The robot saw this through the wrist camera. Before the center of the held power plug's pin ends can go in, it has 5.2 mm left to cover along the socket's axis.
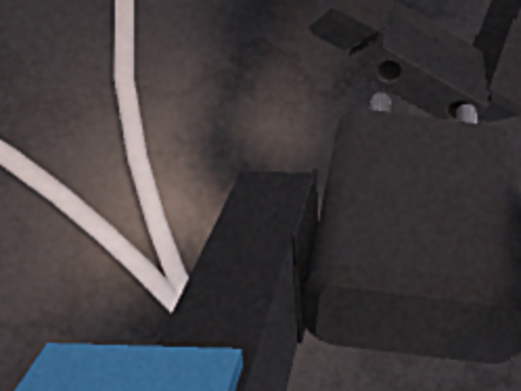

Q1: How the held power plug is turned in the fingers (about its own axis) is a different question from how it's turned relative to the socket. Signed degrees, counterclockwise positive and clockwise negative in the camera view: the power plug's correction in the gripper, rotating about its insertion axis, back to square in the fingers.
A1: 7°
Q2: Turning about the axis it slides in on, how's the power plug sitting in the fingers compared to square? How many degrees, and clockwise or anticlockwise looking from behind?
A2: 7 degrees clockwise
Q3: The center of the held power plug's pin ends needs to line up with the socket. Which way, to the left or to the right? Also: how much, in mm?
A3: 0 mm
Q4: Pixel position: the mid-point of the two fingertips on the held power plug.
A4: (421,220)
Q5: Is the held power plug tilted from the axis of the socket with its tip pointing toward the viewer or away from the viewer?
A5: Away
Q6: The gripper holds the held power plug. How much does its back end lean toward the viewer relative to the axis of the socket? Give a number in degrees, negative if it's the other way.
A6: +3
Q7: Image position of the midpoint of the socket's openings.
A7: (424,91)
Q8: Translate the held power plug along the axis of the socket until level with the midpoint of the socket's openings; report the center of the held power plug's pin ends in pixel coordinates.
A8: (424,92)
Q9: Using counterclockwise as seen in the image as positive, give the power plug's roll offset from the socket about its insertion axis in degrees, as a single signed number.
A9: 25
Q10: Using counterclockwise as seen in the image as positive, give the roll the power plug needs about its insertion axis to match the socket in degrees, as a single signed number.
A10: -25
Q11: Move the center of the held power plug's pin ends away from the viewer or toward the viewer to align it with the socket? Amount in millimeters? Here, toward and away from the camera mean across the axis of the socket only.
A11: 0 mm
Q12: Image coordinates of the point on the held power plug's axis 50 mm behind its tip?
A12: (419,267)
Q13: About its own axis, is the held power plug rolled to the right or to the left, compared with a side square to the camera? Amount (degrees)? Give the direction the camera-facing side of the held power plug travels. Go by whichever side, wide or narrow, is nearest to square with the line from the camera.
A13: Right, 7°
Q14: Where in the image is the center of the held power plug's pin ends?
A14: (423,105)
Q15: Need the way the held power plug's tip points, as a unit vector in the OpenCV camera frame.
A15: [0.03, -0.53, 0.85]
